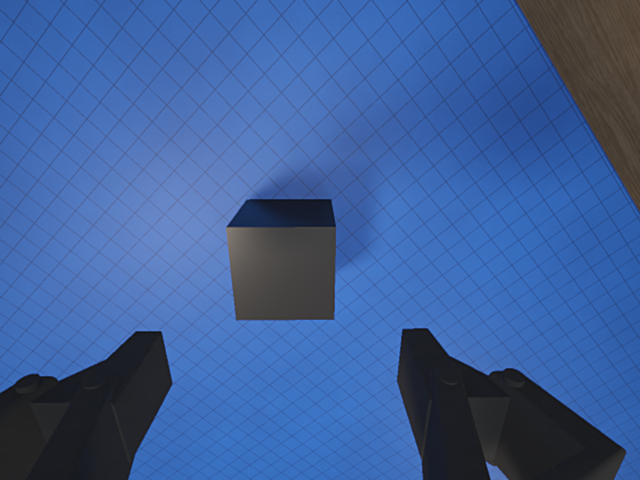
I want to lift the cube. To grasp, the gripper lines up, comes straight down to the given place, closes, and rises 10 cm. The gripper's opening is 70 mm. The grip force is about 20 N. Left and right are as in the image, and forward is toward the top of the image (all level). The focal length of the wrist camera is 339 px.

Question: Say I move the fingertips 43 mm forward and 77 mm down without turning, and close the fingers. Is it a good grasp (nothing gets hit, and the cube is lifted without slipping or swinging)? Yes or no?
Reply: No
